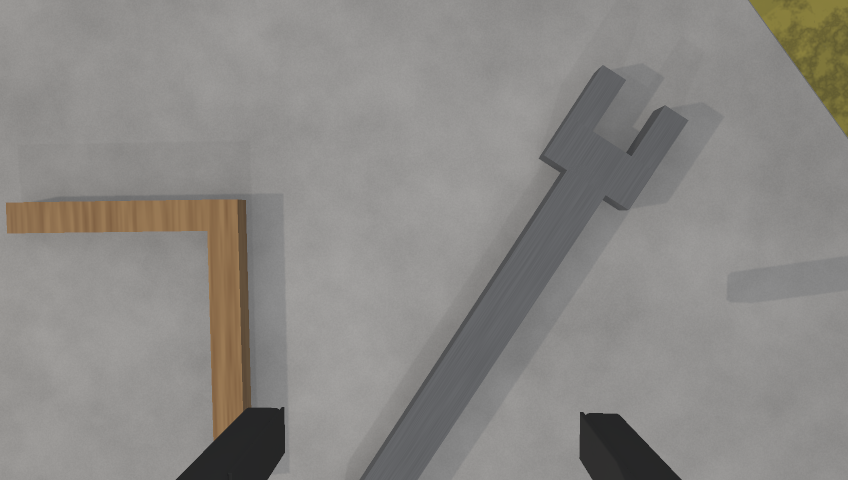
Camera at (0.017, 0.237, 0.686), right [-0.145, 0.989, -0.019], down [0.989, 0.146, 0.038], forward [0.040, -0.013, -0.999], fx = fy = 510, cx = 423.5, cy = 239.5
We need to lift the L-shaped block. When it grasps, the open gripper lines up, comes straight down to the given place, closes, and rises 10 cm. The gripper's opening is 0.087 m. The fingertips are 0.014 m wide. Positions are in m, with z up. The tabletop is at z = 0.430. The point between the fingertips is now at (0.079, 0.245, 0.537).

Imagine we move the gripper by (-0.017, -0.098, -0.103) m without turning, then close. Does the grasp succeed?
Yes.
